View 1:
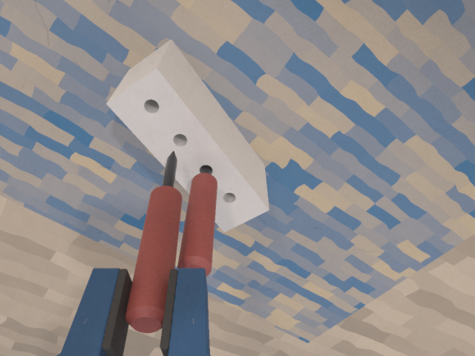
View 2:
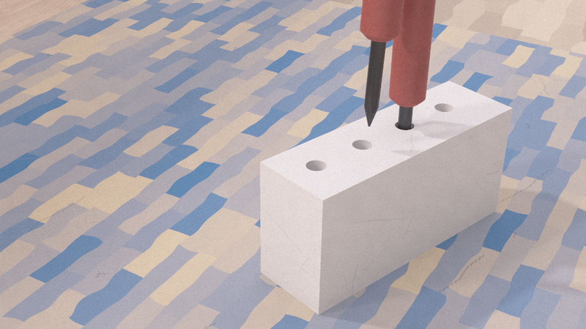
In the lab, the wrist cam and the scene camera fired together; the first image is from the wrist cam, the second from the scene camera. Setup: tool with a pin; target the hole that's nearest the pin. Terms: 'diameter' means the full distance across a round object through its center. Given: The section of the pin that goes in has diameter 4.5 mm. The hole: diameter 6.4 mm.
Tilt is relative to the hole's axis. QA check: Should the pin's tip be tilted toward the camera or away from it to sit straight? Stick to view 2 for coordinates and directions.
The tip should be tilted 3.1° away from the camera.
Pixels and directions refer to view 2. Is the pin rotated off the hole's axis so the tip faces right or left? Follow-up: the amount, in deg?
left, 2.4°
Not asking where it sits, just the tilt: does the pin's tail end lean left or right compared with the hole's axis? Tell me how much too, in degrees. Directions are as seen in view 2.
right, 2.4°
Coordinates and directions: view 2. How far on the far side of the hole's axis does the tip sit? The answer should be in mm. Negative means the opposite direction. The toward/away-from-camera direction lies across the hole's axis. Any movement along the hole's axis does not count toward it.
-1.8
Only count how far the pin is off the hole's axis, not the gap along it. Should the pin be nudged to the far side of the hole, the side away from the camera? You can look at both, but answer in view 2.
Yes
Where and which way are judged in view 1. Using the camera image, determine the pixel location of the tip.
[173, 151]
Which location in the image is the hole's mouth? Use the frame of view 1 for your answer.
[180, 140]
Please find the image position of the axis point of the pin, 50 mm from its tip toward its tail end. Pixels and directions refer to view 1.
[160, 235]
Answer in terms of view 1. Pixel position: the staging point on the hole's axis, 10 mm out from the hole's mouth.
[177, 151]
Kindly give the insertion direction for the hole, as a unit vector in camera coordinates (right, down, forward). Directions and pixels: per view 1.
[0.00, -0.57, 0.82]
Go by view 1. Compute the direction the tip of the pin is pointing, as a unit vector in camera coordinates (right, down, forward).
[-0.04, -0.61, 0.79]
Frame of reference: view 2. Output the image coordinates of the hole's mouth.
[362, 144]
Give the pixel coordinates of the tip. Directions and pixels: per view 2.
[369, 126]
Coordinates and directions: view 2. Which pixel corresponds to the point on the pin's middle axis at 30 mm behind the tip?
[379, 34]
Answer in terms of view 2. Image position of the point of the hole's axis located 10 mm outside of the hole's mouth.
[363, 116]
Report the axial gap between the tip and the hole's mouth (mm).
7.7 mm
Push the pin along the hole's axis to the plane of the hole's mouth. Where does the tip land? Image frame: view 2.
[367, 147]
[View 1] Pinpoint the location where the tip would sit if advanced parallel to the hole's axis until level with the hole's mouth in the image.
[175, 142]
